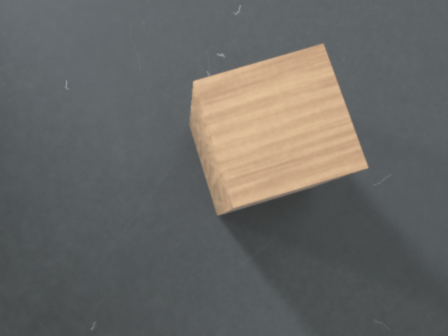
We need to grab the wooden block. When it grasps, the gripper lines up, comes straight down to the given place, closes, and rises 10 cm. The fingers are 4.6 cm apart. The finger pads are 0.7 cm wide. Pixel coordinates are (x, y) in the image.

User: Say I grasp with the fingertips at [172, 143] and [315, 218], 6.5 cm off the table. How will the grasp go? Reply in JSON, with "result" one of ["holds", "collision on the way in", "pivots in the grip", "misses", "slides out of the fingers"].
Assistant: {"result": "misses"}
